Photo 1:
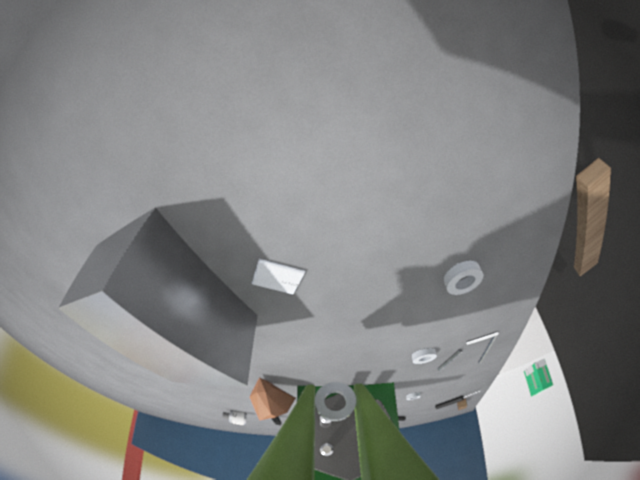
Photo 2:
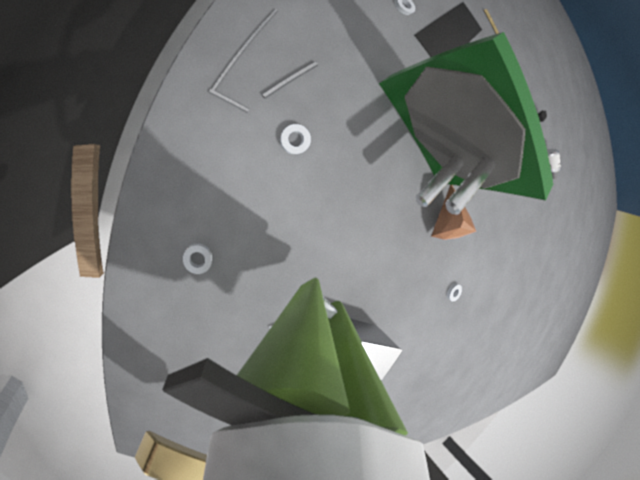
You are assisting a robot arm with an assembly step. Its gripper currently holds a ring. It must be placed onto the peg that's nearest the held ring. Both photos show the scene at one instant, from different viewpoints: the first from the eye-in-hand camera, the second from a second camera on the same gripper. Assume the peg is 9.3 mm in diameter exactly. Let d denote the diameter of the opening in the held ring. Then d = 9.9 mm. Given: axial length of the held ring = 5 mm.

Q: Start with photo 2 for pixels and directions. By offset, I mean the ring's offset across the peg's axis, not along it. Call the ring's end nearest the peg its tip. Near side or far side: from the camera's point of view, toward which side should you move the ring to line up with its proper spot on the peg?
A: Far side
